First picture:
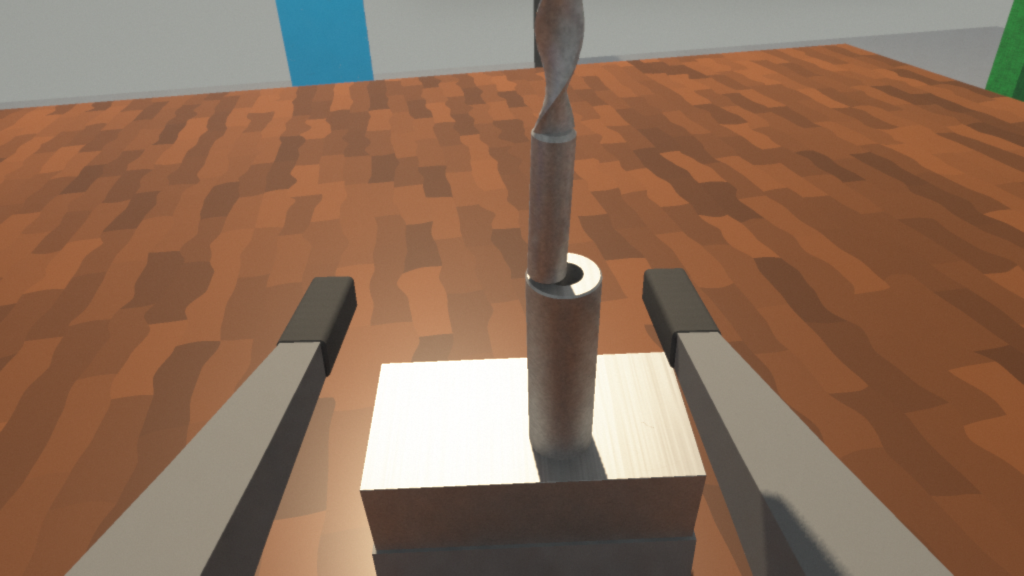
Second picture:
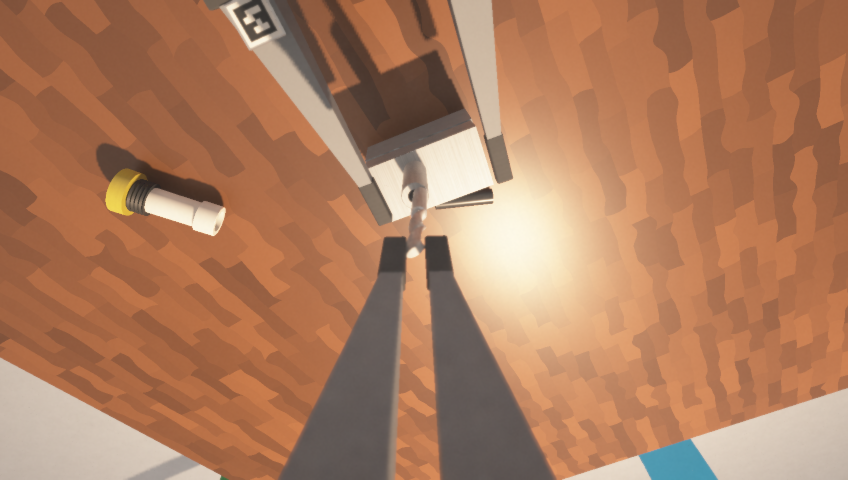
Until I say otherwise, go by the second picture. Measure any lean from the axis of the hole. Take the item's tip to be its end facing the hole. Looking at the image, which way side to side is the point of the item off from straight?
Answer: Right
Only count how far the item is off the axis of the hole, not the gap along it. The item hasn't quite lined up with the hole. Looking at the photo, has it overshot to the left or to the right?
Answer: It has overshot to the right.
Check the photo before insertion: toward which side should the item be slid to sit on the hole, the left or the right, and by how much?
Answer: The left, 2.9 mm
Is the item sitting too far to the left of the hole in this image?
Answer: No
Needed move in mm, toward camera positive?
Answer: -1.7 mm
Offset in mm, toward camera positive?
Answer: 1.7 mm
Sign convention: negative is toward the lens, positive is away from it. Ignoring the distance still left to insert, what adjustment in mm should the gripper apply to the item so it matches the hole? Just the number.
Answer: 1.7
